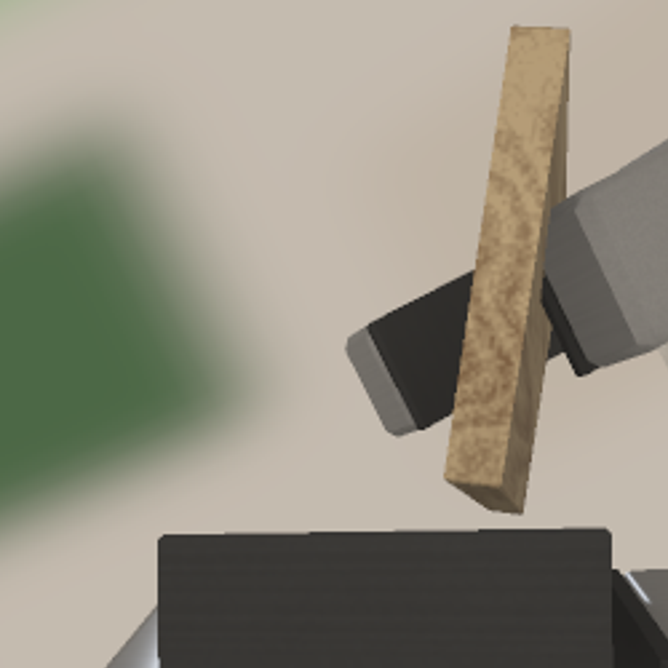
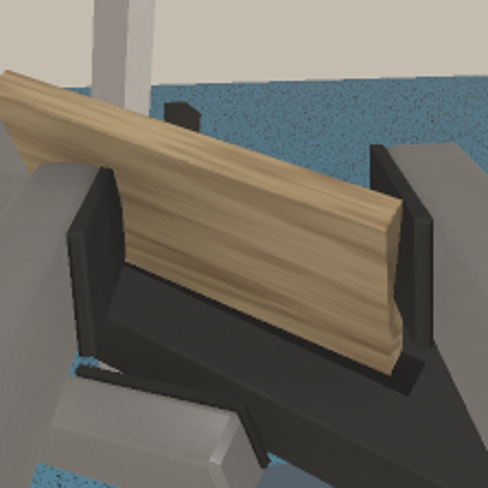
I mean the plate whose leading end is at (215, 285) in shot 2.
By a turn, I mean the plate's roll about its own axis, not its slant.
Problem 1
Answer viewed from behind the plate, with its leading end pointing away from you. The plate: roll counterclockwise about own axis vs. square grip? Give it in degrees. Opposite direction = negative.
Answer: -30.4
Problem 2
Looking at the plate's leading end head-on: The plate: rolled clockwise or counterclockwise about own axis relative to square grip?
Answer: counterclockwise
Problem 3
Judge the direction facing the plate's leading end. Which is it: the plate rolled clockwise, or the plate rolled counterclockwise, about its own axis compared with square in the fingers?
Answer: counterclockwise
